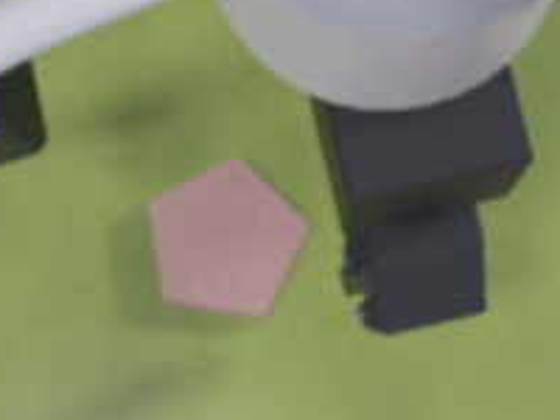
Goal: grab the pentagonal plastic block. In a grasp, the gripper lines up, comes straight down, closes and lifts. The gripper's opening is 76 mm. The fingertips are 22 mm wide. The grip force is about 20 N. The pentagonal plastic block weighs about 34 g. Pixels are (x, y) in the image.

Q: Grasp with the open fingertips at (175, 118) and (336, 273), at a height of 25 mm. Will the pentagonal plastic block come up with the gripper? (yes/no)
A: no
